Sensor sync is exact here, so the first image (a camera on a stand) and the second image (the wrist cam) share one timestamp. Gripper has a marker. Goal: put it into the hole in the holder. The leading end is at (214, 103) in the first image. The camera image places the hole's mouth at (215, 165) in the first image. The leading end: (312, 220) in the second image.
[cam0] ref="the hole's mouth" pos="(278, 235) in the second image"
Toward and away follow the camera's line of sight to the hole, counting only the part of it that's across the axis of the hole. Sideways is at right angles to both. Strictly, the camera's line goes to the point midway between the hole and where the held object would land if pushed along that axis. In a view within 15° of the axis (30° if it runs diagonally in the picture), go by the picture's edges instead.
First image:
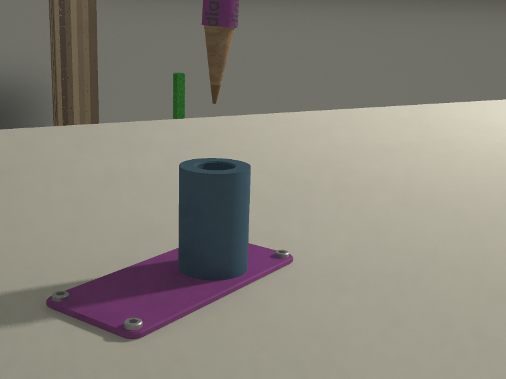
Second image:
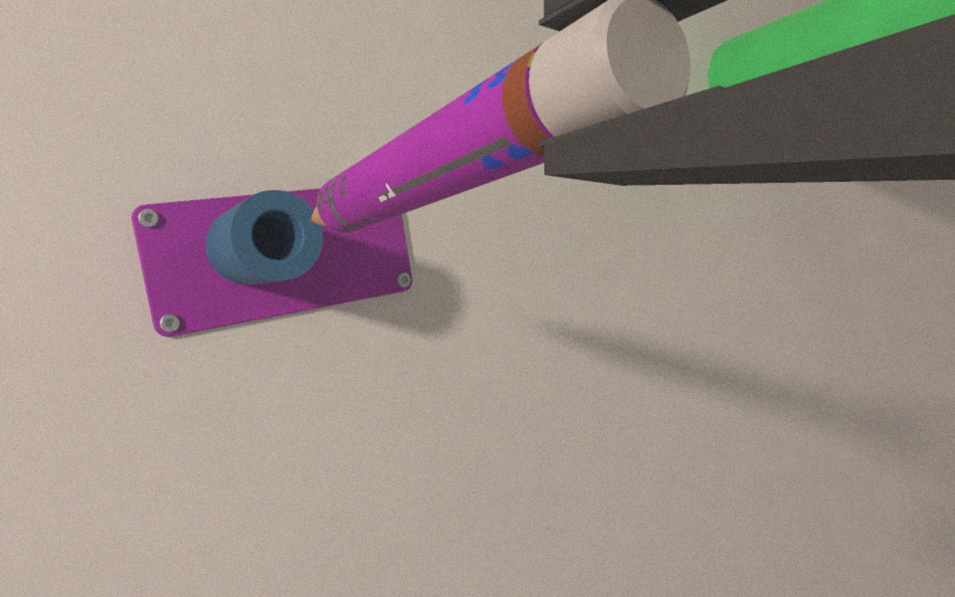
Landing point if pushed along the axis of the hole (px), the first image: (213, 167)
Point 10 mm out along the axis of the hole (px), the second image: (286, 232)
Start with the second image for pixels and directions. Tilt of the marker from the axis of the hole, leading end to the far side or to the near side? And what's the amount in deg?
2° to the far side
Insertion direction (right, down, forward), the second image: [-0.54, 0.01, 0.84]
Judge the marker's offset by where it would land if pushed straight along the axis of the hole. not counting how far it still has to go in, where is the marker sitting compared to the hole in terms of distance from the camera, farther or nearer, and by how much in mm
farther, 3.6 mm
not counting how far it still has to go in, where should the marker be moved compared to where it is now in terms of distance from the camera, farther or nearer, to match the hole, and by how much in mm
nearer, 3.6 mm
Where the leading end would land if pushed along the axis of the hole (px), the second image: (287, 229)
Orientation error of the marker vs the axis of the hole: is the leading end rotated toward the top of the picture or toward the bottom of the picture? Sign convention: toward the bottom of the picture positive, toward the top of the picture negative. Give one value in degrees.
2
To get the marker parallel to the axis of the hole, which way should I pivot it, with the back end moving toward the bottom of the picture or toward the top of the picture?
Down
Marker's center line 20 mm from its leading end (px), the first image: (217, 56)
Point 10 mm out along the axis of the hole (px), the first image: (215, 143)
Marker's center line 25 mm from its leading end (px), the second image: (336, 209)
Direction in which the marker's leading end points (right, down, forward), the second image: [-0.49, 0.02, 0.87]
